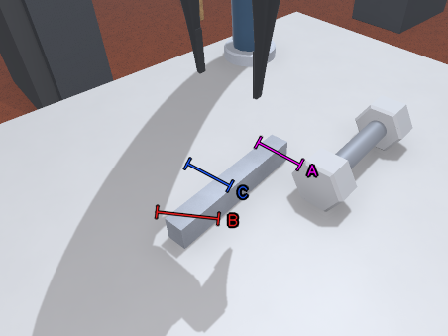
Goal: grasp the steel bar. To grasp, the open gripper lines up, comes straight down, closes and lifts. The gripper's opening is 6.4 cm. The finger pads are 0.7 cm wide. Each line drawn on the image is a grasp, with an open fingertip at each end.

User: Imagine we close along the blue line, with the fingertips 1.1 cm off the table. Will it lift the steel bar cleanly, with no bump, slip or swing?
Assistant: No.
